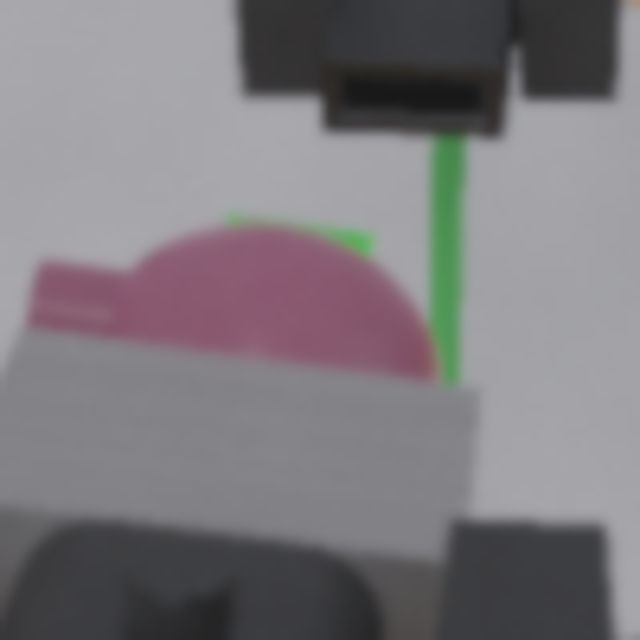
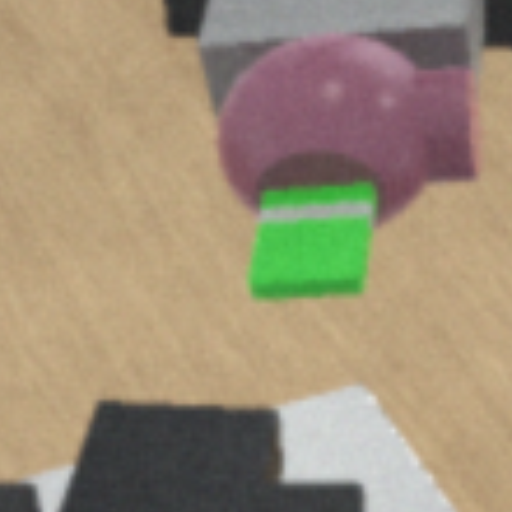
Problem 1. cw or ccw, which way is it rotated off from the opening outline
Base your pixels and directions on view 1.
cw

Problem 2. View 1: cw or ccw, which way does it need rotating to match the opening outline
ccw

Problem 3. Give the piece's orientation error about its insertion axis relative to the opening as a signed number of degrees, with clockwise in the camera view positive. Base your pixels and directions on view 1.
7°

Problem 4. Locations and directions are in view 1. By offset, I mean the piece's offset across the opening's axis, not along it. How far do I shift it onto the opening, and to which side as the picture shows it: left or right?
6 mm to the right

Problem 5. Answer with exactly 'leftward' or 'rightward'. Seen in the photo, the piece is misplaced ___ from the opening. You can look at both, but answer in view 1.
leftward

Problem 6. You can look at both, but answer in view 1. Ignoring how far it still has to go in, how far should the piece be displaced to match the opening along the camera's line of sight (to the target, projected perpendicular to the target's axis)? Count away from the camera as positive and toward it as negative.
-2 mm

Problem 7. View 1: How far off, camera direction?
2 mm too far from the camera.

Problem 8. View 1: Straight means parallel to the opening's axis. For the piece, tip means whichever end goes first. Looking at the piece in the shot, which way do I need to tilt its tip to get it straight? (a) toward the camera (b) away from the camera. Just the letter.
a

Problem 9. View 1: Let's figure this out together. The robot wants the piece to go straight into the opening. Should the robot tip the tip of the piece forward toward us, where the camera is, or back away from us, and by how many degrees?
Forward toward us, 6 degrees.

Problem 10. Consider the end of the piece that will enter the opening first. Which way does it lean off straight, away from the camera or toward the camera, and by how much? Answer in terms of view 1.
Away from the camera, 6°
